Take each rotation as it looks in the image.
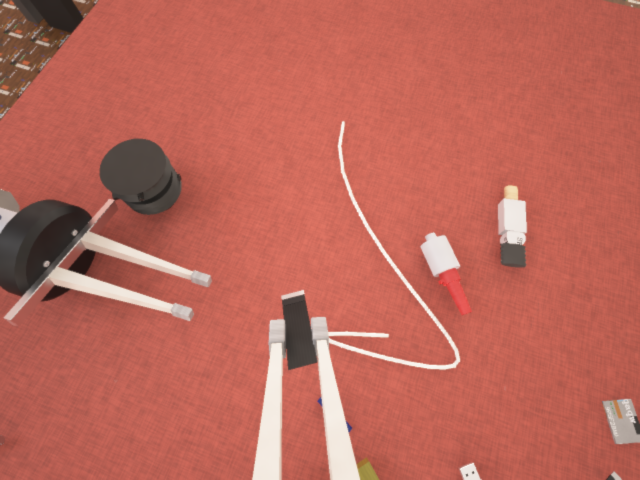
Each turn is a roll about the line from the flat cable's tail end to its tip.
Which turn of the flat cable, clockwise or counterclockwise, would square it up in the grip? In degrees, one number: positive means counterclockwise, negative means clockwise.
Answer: -11
